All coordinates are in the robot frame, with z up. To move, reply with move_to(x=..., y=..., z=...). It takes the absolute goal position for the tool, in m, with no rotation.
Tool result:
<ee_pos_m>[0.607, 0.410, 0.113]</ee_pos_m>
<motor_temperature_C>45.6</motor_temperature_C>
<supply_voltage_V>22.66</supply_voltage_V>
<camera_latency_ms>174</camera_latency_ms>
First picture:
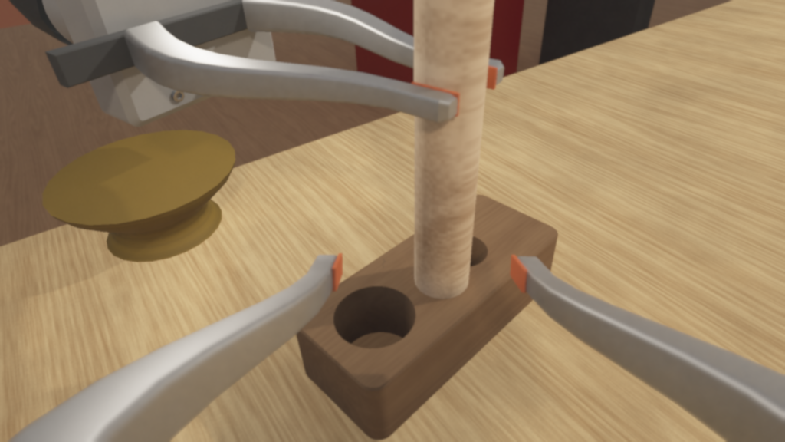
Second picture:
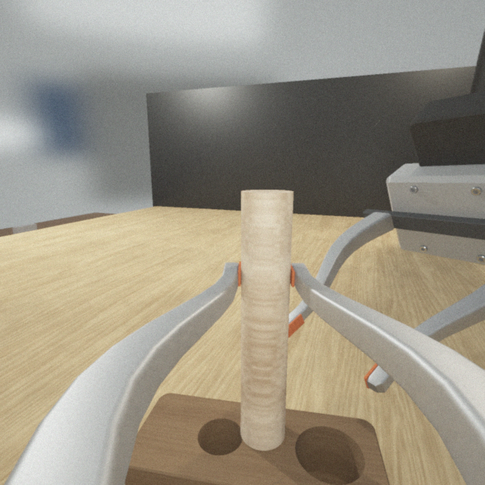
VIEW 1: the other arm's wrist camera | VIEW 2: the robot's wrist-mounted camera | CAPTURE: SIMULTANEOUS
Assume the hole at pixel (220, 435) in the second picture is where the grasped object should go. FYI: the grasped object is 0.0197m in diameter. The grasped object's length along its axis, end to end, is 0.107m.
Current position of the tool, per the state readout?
[0.607, 0.410, 0.113]
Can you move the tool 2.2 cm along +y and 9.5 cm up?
move_to(x=0.607, y=0.432, z=0.208)
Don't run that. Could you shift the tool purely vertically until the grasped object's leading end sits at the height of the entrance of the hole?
move_to(x=0.607, y=0.410, z=0.113)
